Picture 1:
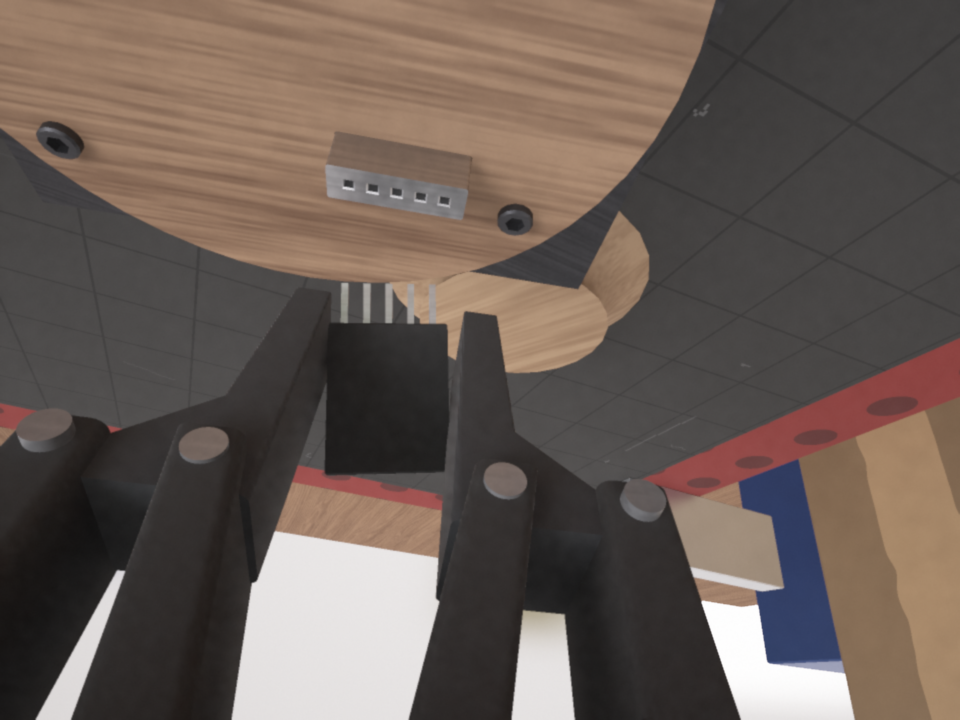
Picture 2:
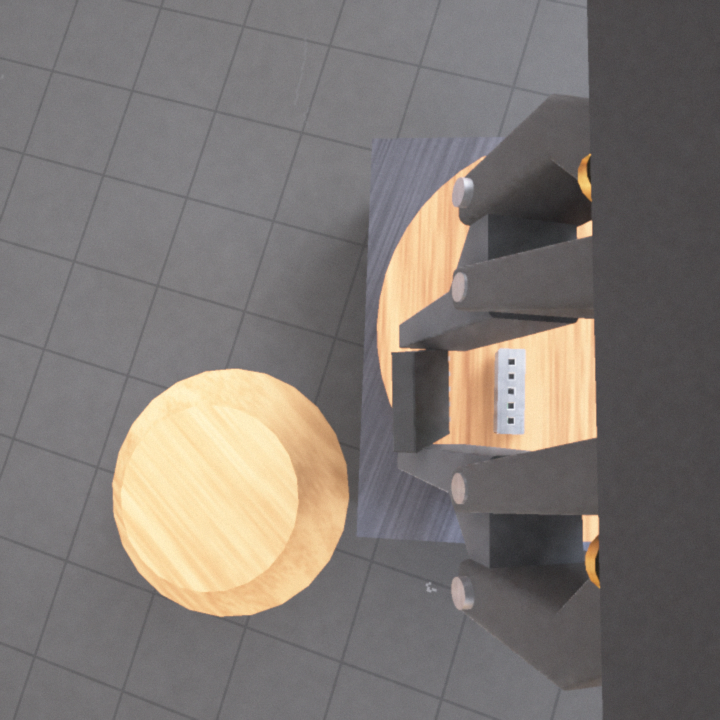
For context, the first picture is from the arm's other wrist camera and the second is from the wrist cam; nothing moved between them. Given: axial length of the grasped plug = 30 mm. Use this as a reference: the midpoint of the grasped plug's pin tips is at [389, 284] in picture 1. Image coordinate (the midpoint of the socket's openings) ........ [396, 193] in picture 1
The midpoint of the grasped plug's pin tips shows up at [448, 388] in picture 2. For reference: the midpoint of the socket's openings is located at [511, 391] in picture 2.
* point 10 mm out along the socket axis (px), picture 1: [386, 245]
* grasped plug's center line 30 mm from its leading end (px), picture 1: [388, 472]
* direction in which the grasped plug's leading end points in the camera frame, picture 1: [-0.03, -0.98, 0.20]
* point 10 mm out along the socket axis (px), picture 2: [518, 388]
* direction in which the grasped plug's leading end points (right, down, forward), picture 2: [0.41, -0.05, 0.91]
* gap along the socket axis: 5.3 mm
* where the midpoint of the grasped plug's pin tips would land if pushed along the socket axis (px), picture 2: [447, 389]
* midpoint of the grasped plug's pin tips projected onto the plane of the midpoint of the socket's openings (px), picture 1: [393, 259]
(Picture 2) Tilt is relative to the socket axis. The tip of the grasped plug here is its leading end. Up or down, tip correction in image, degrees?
Down 7.7°
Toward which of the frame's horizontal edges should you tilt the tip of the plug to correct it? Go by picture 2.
Toward the bottom edge
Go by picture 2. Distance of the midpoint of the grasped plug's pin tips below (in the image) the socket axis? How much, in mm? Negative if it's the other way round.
-0.4
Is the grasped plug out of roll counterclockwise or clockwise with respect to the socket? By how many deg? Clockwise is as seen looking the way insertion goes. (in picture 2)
counterclockwise, 1.4 degrees
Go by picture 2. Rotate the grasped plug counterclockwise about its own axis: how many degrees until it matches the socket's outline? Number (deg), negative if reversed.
-1.4
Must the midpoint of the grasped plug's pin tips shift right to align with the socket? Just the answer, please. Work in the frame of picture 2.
yes
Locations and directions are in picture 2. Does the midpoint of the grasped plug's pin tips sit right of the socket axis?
no
